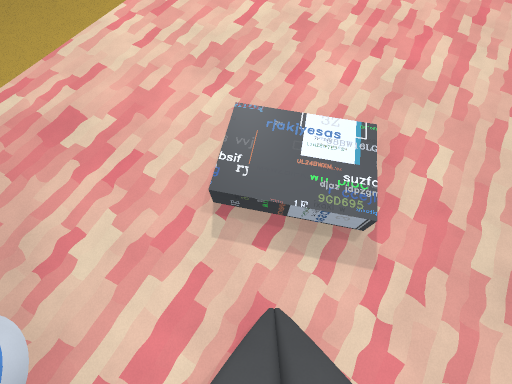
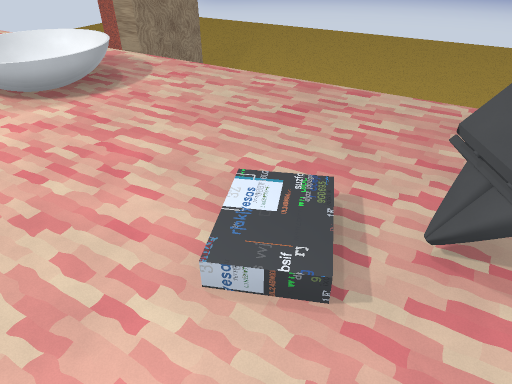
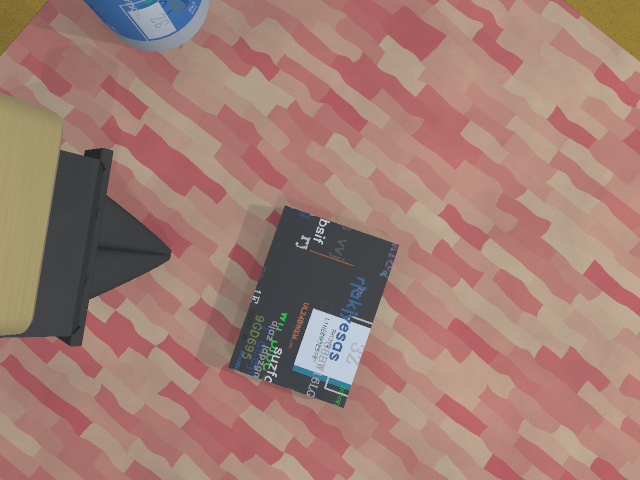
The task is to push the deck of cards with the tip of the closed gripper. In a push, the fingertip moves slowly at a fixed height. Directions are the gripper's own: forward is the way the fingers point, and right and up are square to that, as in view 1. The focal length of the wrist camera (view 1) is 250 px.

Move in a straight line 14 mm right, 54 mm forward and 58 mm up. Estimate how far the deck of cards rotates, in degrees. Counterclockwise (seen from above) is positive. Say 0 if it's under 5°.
0

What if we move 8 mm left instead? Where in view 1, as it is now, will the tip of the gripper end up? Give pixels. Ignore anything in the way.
(259, 310)
